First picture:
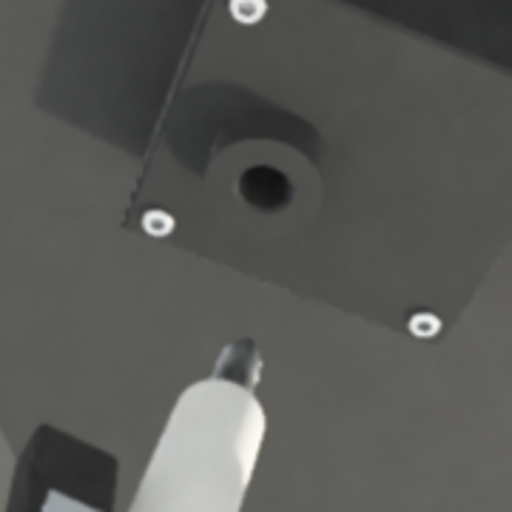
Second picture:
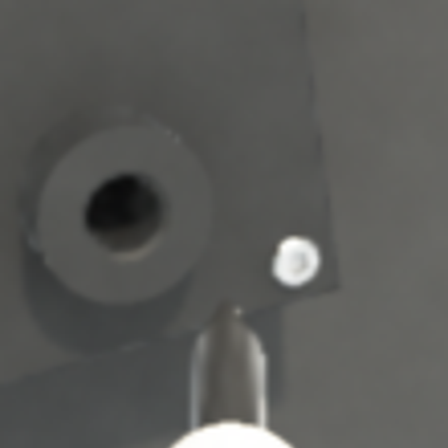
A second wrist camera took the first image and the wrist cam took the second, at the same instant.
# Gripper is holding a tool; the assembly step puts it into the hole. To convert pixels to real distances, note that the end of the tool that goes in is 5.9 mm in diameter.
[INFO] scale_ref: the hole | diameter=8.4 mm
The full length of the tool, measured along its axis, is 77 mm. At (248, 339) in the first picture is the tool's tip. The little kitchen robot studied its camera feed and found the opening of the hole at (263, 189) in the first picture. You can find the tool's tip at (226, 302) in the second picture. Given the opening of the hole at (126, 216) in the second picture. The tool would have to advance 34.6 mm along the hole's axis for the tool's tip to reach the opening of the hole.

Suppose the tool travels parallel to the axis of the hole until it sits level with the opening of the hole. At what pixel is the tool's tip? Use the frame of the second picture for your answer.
(116, 193)
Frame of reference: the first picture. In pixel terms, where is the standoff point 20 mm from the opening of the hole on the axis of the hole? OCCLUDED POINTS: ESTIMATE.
(244, 270)
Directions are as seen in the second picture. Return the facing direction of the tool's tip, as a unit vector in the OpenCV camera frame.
[0.00, -0.61, 0.79]
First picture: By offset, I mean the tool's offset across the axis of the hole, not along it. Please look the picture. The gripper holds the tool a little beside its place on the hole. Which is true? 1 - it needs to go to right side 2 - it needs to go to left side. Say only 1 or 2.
2
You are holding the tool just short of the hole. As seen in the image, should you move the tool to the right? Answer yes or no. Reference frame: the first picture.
No
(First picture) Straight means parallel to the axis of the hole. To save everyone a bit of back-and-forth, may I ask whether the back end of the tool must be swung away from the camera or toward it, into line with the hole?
Away
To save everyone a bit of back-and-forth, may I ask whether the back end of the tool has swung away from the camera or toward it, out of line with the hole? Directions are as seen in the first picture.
Toward
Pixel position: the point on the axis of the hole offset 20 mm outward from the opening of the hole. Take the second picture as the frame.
(186, 277)
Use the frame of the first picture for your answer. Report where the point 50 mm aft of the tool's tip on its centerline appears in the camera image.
(188, 501)
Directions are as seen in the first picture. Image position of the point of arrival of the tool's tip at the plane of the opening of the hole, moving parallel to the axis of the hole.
(280, 192)
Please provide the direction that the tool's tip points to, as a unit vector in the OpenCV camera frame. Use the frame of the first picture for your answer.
[0.18, -0.45, 0.87]
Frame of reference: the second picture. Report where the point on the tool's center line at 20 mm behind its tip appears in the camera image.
(229, 428)
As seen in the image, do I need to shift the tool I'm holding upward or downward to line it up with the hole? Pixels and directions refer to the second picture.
downward
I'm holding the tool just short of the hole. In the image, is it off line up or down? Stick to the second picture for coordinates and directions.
up
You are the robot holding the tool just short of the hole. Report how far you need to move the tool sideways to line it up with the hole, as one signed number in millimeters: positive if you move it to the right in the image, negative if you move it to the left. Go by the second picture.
+1.1 mm
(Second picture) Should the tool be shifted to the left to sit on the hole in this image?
No
